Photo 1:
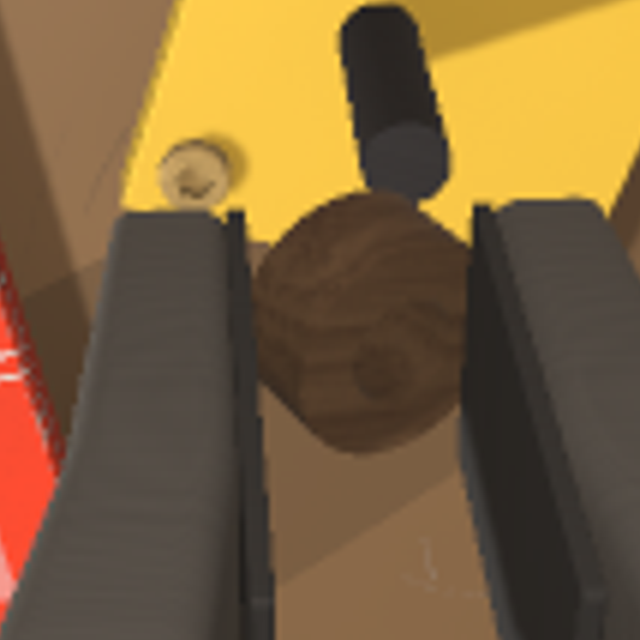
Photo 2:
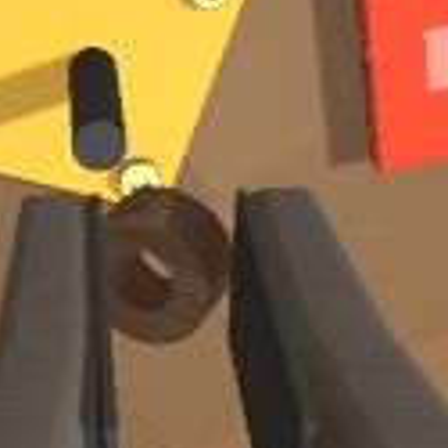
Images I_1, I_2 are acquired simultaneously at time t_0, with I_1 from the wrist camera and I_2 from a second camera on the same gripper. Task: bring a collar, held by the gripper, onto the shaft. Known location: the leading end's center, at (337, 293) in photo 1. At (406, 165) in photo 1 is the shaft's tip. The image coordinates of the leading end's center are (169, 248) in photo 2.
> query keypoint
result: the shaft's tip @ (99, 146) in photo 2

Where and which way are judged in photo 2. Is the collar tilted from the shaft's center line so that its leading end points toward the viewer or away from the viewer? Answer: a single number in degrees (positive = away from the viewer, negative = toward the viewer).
7

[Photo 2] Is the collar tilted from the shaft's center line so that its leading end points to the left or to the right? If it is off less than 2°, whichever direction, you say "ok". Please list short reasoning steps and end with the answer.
Leading end at (169, 248)
10 mm back along its center line: (131, 292)
If it were straight, that would be at (179, 301)
The difference has a component of 46.1 px to the left
At about 9.53 px/mm, that's 46.1 / 9.53 = 4.8 mm
Its tail end leans asin(4.8 / 10) = 29° that way, so its leading end points to the right
=> Right
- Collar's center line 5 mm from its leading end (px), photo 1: (380, 330)
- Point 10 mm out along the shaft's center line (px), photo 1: (420, 230)
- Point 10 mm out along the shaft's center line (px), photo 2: (103, 186)
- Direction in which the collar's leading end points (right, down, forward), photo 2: [0.49, -0.45, 0.75]
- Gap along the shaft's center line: 21.3 mm
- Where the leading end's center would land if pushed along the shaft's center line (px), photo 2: (153, 157)
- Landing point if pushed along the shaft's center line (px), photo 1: (317, 146)

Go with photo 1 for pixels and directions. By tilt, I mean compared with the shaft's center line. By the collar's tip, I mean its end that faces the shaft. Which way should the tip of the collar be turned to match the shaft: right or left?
Right

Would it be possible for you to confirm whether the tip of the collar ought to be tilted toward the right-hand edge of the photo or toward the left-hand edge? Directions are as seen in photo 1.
It ought to be tilted toward the right-hand edge.
